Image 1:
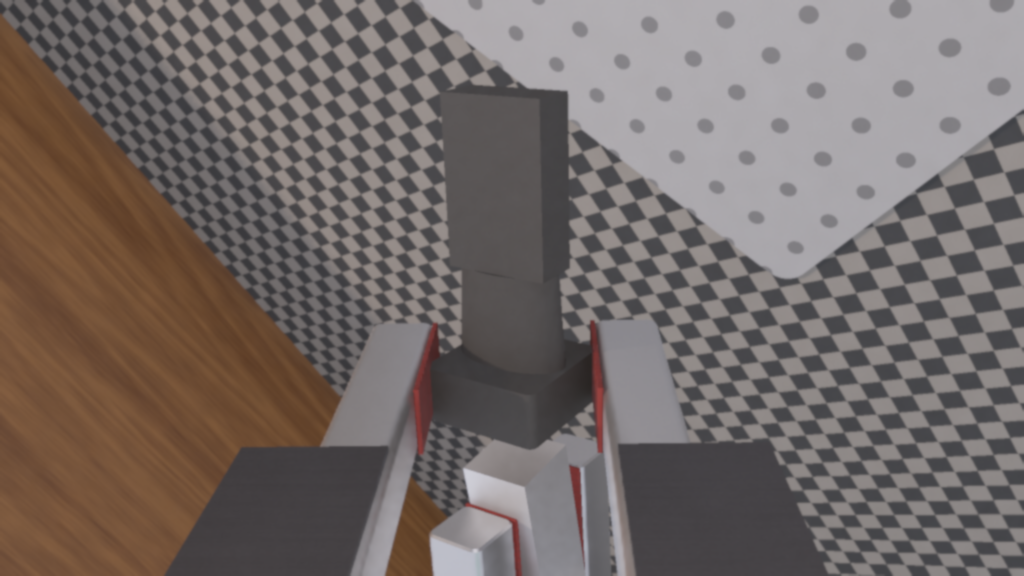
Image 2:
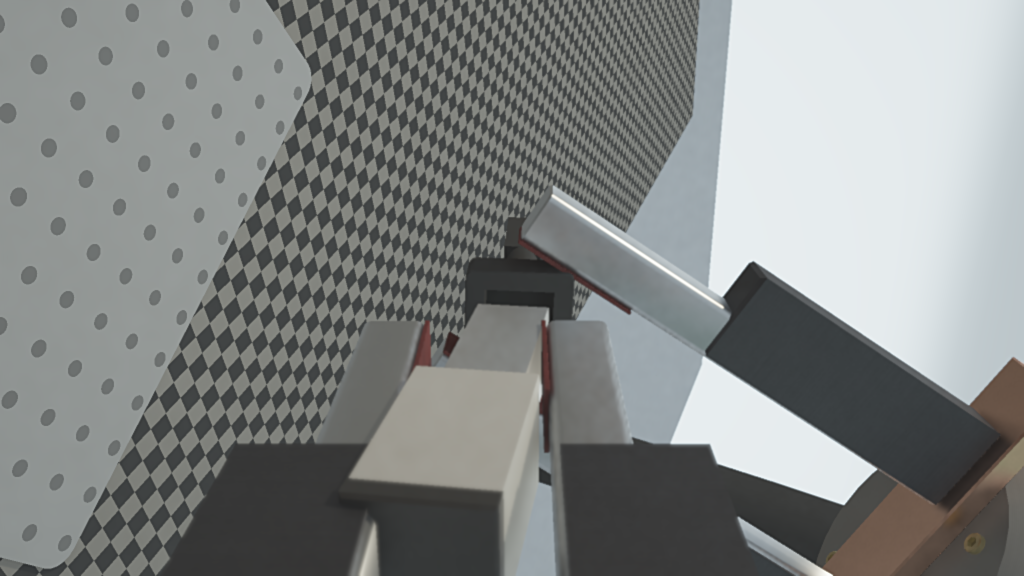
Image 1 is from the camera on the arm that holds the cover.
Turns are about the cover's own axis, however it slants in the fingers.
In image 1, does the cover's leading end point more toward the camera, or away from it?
Away
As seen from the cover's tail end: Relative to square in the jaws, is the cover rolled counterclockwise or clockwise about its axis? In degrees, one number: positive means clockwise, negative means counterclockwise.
31
